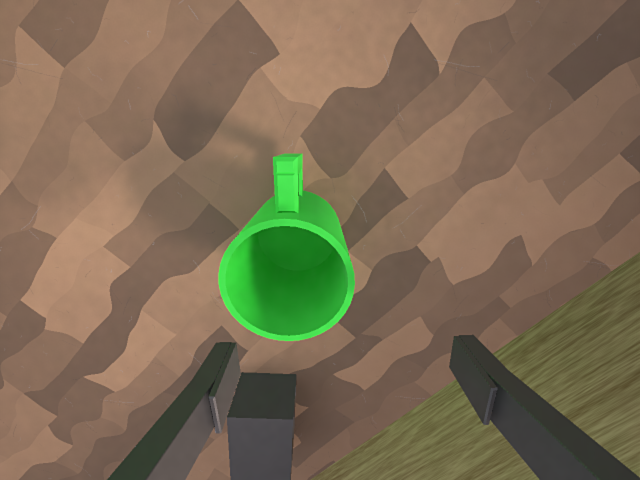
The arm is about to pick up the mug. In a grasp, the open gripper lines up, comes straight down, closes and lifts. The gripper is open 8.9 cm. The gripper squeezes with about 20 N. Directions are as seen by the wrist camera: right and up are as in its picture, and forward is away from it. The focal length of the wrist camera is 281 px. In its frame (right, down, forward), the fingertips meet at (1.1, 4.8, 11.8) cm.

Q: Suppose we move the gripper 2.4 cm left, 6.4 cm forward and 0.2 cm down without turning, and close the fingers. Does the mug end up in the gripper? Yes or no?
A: No

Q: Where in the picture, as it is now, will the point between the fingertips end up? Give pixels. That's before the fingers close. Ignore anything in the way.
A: (298, 316)
